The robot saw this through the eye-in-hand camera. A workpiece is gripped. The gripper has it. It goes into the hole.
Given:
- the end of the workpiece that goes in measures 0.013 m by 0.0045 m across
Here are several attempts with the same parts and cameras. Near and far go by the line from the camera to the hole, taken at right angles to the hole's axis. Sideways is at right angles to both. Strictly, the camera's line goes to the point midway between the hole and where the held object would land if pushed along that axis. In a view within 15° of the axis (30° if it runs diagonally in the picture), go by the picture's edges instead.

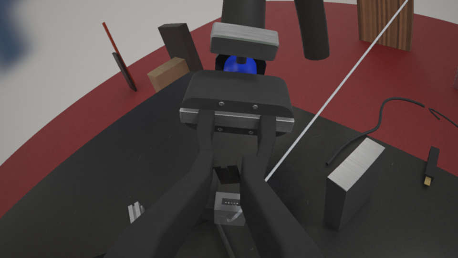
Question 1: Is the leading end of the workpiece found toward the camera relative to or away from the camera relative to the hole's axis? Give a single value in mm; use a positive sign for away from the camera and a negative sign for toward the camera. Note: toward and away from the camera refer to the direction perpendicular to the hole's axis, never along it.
5
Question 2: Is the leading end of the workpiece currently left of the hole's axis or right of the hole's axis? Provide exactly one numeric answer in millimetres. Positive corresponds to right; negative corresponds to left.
-2
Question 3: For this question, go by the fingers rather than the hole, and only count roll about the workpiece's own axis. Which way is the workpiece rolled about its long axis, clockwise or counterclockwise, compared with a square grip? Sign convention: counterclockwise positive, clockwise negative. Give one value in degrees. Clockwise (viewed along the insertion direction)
0
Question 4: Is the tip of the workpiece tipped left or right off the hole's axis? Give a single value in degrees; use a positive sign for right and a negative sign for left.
16
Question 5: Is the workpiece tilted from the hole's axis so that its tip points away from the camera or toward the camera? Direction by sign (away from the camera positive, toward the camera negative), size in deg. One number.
2
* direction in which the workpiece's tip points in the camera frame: [0.20, 0.71, 0.68]

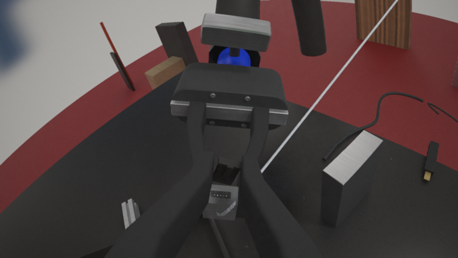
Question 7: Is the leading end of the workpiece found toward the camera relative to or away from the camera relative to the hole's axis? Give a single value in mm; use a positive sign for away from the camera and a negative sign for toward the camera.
5
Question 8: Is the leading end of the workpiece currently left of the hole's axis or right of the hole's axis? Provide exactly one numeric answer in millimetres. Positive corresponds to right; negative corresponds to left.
0
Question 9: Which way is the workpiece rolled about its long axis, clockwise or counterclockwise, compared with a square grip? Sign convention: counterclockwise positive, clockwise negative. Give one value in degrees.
0
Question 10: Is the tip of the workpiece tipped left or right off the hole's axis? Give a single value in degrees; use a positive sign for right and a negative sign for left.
-14
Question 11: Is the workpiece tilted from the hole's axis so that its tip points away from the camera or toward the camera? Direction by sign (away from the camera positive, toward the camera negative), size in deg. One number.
-1
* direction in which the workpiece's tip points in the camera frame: [-0.31, 0.69, 0.65]

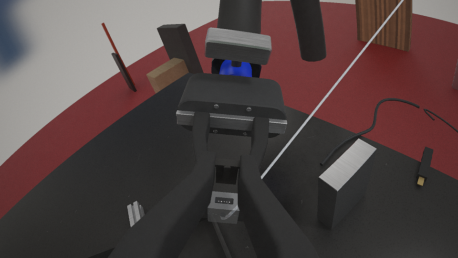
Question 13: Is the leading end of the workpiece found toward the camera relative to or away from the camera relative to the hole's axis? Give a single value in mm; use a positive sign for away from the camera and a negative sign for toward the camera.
0
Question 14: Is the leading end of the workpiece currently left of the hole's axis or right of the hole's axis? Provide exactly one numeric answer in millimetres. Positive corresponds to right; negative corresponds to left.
0
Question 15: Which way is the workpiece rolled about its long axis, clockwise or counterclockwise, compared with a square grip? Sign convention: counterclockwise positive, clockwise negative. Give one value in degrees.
0
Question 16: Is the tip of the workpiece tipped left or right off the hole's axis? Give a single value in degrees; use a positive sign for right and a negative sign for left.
0
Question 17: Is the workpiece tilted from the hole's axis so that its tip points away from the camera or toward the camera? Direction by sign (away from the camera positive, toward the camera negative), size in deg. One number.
0
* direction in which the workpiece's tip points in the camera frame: [-0.07, 0.72, 0.69]

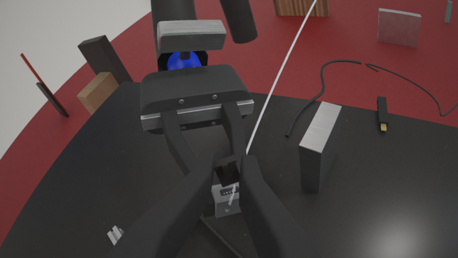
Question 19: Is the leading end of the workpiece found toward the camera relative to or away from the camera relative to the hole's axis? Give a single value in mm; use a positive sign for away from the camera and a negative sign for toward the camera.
-3
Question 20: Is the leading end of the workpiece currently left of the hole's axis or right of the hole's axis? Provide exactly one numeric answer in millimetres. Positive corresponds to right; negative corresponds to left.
0
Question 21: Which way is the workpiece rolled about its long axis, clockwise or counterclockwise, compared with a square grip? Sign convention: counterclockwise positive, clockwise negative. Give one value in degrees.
17
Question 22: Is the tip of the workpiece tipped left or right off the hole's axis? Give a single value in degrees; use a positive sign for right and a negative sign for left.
18
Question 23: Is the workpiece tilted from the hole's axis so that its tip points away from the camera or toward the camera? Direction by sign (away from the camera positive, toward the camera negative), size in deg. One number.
-4
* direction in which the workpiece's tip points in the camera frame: [0.24, 0.76, 0.60]

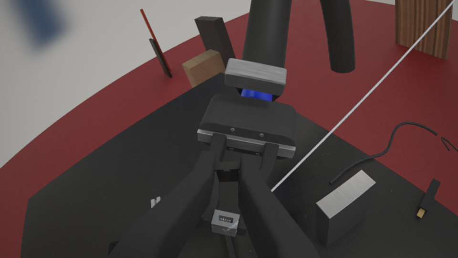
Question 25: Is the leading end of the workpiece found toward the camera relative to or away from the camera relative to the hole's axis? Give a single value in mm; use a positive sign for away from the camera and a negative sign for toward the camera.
1
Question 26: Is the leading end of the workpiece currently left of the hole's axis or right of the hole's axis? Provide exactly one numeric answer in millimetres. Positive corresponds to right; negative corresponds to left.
2
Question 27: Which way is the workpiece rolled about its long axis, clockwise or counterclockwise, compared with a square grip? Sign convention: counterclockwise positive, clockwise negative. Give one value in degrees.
5
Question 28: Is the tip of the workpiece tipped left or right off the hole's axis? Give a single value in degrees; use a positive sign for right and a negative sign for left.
5
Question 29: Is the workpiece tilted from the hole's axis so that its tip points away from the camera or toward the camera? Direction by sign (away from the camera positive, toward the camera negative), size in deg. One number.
8
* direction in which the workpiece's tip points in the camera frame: [0.07, 0.57, 0.82]

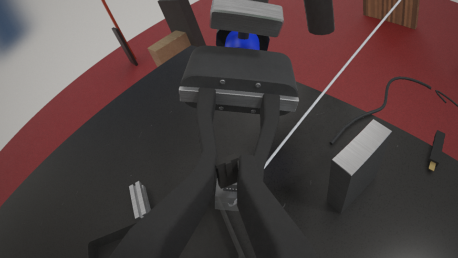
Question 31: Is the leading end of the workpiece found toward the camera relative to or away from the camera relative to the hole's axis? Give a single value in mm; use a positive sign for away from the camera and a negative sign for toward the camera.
-1
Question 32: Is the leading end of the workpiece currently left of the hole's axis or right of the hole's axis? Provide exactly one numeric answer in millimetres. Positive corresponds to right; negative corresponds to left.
-3
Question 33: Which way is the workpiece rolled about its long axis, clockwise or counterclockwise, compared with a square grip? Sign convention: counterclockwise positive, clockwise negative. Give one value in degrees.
29
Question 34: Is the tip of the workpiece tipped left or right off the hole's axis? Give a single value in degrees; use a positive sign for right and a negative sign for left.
10
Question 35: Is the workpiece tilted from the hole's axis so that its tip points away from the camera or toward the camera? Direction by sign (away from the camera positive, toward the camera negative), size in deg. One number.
-18
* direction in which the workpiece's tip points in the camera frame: [0.09, 0.85, 0.52]

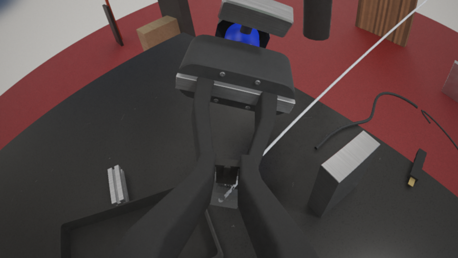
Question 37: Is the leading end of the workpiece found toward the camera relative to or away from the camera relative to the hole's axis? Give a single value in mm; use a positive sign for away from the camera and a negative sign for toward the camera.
0
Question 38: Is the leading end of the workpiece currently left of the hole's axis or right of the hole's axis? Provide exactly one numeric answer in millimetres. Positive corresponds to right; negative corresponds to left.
-2
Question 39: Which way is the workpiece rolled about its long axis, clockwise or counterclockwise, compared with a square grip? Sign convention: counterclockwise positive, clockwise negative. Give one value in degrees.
0
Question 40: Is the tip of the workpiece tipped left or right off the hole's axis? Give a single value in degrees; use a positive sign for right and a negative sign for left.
11
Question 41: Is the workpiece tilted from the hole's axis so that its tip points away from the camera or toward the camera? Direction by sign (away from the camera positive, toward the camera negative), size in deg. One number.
-5
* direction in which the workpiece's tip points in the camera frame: [-0.07, 0.72, 0.69]

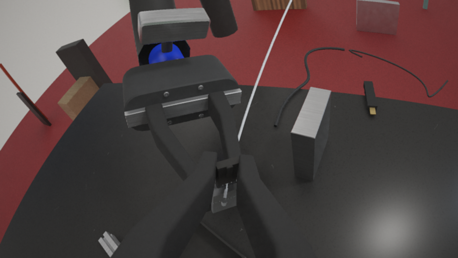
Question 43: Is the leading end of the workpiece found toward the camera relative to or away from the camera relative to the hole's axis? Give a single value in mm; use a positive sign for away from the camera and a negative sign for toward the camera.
0
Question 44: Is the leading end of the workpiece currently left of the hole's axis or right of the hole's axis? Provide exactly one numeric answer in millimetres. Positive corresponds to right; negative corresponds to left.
0
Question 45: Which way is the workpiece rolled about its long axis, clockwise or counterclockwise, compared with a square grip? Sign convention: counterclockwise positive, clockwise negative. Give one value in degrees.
26
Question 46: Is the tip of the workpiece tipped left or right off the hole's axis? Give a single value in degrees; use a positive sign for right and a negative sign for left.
0
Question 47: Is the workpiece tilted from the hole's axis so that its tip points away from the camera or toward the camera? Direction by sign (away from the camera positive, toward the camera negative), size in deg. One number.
0
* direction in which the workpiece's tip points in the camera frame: [-0.07, 0.71, 0.70]
